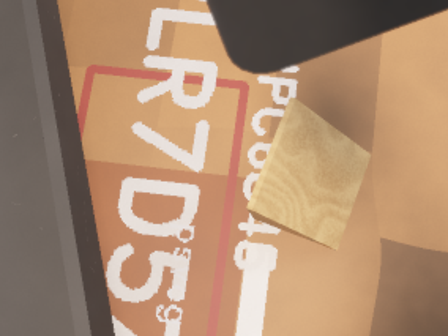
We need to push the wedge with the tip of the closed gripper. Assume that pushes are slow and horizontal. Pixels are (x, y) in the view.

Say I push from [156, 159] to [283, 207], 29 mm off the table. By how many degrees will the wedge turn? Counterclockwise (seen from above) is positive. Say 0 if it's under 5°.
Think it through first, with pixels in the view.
In the view, it goes mostly right.
The center of mass is at [301, 177]. Projected to the push's height, it's at [302, 170].
The push's line passes below the center of mass.
Pushing right, below the center of mass, turns it counterclockwise.
Answer: 41
